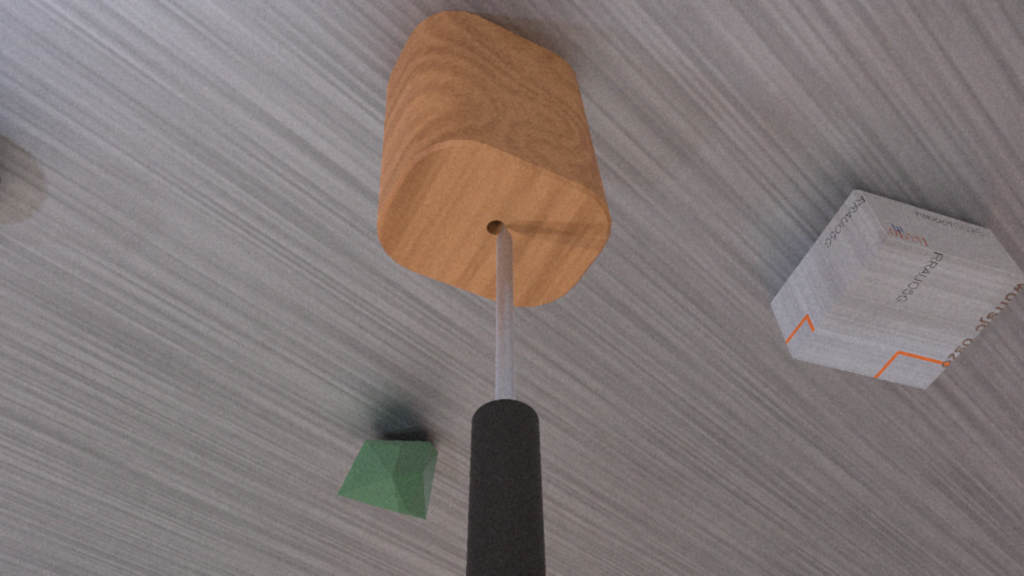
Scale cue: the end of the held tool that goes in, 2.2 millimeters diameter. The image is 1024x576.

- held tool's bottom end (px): [504, 226]
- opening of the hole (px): [495, 227]
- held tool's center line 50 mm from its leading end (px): [505, 506]
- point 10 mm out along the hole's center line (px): [499, 272]
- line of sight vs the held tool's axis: 34 degrees
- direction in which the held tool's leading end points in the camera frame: [-0.01, -0.61, 0.79]
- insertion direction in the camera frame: [-0.07, -0.66, 0.75]
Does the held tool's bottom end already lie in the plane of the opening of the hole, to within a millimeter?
yes
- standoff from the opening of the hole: 0.2 mm
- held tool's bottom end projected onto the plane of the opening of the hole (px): [504, 225]
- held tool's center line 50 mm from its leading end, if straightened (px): [533, 525]
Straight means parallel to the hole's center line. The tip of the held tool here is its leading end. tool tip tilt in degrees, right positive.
3
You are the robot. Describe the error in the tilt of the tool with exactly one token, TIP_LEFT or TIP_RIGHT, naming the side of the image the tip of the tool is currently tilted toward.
TIP_RIGHT
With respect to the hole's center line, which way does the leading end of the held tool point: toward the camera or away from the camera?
away
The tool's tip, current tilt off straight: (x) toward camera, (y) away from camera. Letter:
y
